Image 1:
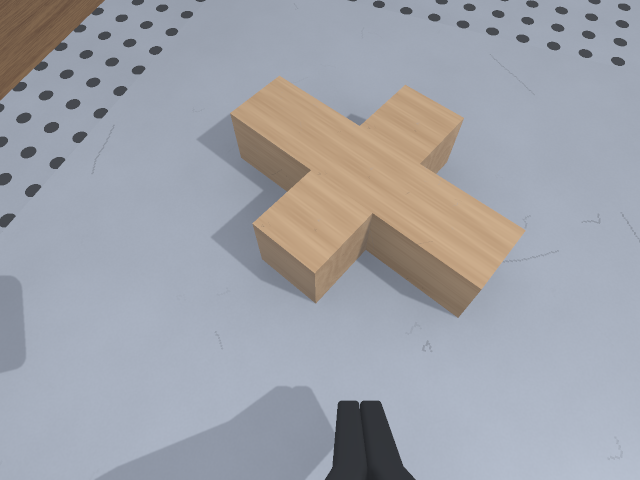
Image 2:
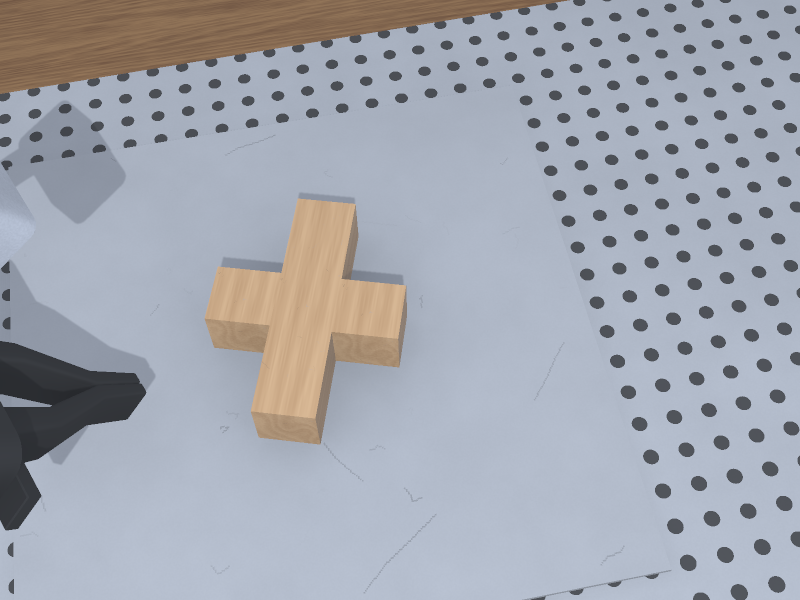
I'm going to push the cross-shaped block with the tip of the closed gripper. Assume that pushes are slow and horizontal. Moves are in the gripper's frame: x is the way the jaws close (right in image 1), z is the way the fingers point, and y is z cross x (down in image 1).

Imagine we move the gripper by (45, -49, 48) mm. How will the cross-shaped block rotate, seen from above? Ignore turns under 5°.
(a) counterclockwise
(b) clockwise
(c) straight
a
